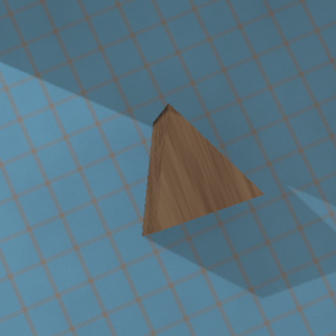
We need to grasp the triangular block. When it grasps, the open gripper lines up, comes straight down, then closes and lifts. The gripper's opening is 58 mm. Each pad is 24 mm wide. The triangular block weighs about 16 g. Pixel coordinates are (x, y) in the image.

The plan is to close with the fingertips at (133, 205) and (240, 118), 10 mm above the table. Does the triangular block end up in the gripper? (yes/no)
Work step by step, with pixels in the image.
Way in: a finger hits the triangular block at (161, 225).
Answer: no
